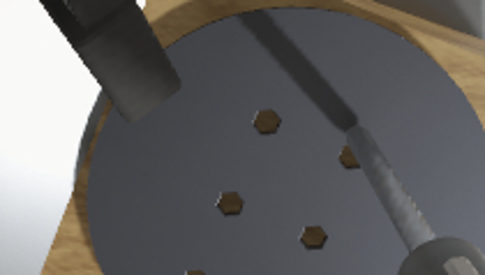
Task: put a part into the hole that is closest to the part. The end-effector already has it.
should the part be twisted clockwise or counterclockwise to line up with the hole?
clockwise
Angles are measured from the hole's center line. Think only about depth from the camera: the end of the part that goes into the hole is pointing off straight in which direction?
Toward the camera
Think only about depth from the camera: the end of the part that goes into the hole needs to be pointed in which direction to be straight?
Away from the camera
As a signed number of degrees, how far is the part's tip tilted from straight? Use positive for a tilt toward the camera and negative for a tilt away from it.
+9°
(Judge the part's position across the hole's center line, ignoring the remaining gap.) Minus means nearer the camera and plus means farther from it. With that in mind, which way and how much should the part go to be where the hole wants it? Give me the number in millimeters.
+5.0 mm
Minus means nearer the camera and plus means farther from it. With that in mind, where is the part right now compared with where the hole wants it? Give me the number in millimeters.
-5.0 mm
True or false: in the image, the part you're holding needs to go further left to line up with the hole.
True
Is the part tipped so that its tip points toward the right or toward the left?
Its tip points toward the left.
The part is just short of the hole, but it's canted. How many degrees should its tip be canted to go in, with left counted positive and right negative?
-6°
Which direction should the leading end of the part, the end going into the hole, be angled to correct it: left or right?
right
